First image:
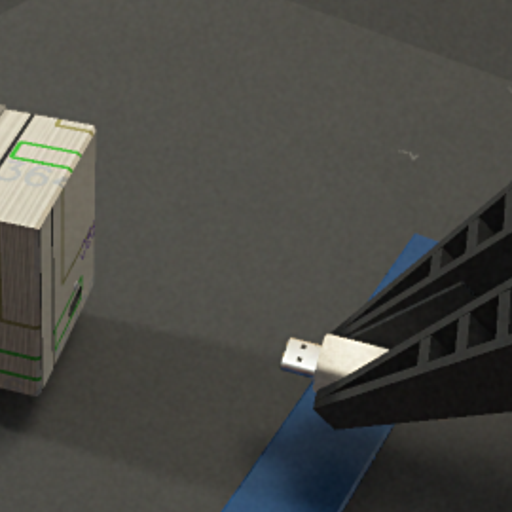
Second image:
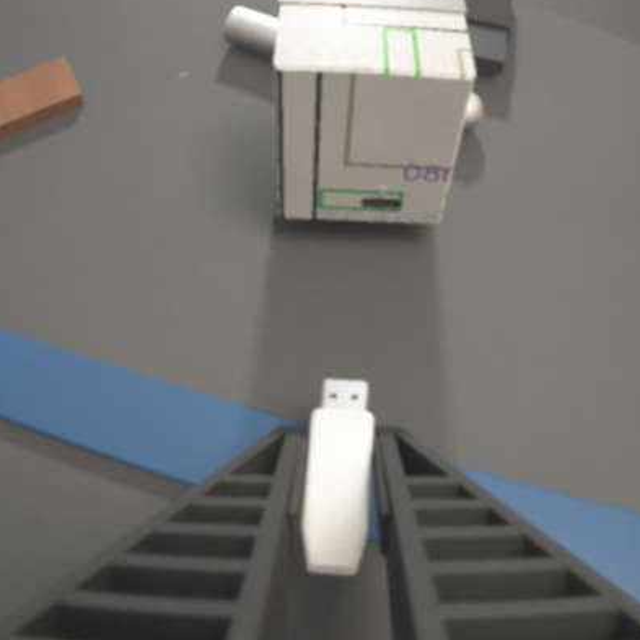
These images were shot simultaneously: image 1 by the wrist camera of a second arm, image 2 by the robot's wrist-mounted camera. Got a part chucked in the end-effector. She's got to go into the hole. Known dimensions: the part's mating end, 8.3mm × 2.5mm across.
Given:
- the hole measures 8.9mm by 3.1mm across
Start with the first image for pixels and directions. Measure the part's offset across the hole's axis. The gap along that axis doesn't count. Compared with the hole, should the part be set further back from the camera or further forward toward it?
Further back
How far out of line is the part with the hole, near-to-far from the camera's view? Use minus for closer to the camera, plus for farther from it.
-9.9 mm
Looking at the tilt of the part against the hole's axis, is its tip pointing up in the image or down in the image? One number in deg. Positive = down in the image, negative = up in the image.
-2
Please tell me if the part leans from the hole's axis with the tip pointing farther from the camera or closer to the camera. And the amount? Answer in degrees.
farther, 3 degrees
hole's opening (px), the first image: (75, 301)
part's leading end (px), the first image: (284, 353)
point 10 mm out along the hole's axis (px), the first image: (119, 311)
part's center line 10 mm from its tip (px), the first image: (334, 366)
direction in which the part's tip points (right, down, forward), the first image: [-0.93, -0.19, 0.30]
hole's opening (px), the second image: (380, 203)
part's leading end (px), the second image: (345, 382)
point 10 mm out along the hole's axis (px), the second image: (381, 239)
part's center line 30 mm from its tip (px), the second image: (332, 550)
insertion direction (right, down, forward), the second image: [0.01, -0.86, 0.51]
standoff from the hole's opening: 46.6 mm
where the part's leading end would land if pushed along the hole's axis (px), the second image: (346, 183)
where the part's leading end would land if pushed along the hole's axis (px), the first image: (63, 303)
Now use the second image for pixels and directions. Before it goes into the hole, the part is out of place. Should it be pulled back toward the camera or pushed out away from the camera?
Pushed out
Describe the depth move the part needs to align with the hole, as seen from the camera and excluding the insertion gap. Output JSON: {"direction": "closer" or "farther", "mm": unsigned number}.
{"direction": "farther", "mm": 6.7}
